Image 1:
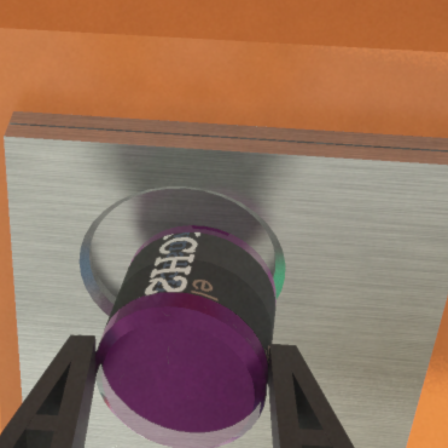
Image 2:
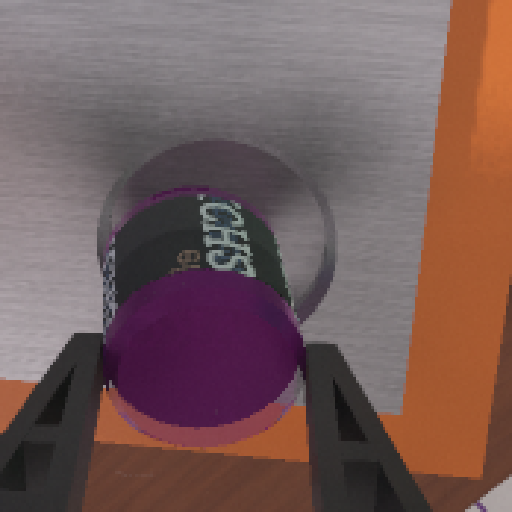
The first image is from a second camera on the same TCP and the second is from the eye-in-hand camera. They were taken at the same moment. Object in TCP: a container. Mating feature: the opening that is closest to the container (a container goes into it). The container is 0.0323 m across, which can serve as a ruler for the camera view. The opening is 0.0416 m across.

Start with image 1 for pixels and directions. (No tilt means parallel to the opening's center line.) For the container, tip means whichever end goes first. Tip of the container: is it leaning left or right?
Right.

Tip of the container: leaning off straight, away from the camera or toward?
Away

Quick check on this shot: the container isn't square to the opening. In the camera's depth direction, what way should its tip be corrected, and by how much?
Toward the camera, 9°

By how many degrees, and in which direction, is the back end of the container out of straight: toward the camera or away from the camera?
9°, toward the camera

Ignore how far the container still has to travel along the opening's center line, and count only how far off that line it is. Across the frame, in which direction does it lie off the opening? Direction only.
right
